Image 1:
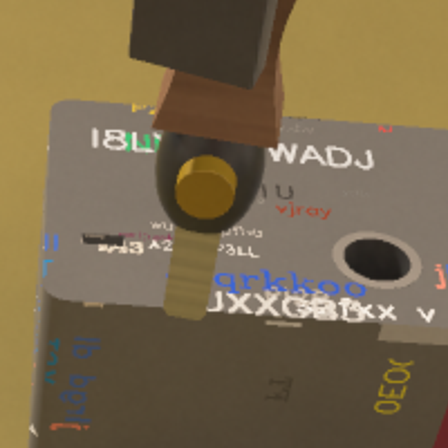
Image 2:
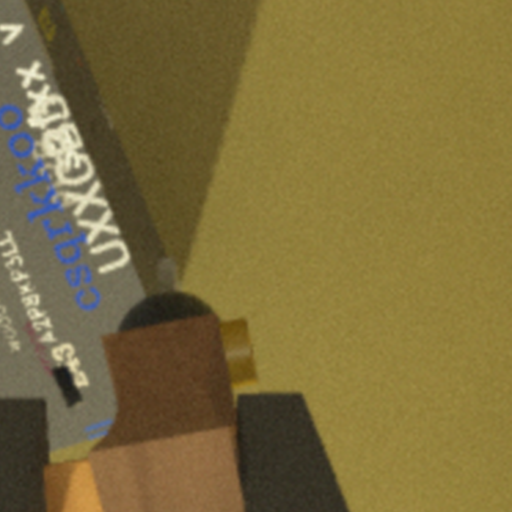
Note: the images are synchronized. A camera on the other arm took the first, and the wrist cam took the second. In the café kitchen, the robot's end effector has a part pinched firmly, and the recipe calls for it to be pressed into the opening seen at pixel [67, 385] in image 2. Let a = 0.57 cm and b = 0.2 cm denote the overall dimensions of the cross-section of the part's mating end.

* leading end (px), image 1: [183, 314]
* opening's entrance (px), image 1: [103, 239]
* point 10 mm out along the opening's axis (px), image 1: [110, 181]
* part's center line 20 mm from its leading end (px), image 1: [205, 190]
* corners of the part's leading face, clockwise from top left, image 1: [168, 308], [200, 313], [199, 320], [167, 315]
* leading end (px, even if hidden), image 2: [171, 276]
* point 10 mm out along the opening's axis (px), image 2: [61, 422]
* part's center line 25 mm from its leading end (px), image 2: [173, 364]
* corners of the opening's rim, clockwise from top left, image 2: [50, 368], [66, 363], [83, 402], [68, 407]
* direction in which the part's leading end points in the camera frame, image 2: [0.11, -0.42, 0.90]
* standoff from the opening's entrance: 2.6 mm
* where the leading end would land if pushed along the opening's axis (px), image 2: [170, 268]
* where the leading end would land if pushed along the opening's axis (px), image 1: [181, 329]
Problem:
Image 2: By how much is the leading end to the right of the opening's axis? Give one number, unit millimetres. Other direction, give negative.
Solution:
11.8
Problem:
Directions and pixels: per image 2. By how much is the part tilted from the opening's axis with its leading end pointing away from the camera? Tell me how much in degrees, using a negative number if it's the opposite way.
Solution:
0
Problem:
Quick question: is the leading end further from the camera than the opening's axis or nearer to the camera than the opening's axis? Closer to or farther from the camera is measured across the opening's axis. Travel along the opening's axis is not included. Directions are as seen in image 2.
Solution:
nearer
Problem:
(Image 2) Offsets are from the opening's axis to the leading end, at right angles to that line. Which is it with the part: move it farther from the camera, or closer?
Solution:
Move it farther from the camera, 17.1 mm.
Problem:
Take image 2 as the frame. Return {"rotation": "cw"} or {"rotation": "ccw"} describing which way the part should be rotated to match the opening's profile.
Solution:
{"rotation": "ccw"}
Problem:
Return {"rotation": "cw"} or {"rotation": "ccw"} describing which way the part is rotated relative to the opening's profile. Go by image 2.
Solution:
{"rotation": "cw"}
